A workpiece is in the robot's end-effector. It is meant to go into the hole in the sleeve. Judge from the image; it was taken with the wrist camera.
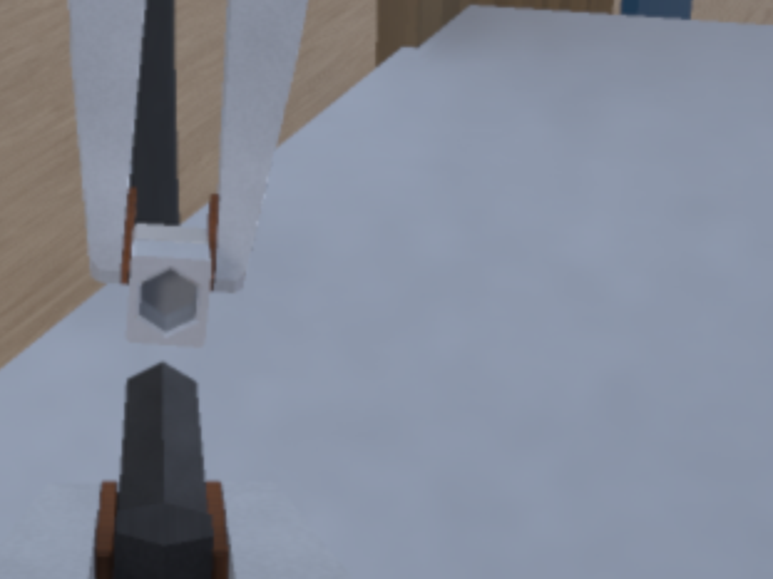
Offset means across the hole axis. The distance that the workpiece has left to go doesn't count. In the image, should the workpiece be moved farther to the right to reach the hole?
Yes
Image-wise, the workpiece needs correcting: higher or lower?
Lower
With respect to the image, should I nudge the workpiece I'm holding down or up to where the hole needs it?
down
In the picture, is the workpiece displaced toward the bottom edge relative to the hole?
No
